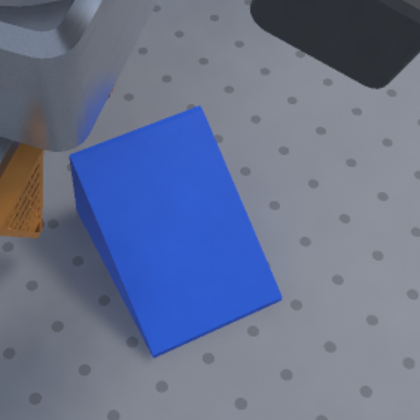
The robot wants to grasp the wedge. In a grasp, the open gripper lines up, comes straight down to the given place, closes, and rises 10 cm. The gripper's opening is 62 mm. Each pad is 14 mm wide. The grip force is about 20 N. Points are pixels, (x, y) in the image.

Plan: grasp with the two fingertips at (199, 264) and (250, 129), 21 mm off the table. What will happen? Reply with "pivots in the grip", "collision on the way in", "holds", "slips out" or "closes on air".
slips out
